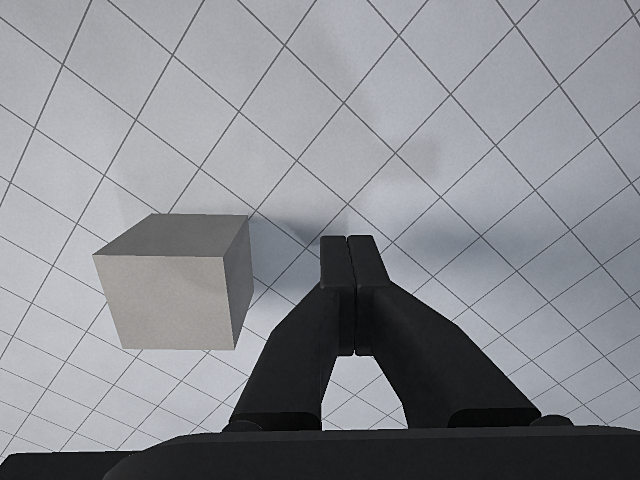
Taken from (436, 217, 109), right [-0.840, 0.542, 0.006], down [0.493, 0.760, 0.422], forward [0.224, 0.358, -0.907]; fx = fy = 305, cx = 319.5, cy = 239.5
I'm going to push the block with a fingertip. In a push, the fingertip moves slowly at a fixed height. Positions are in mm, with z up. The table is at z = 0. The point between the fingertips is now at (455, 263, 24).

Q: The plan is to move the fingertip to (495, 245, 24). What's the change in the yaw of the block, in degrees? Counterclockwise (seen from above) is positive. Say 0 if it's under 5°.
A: 0

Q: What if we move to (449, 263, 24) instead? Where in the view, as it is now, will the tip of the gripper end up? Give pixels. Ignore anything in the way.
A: (360, 258)

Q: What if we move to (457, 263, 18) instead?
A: (339, 261)

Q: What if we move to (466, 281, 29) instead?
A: (347, 329)

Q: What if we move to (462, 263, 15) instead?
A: (326, 263)

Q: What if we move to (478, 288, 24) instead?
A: (326, 344)

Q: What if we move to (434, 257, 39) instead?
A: (409, 241)
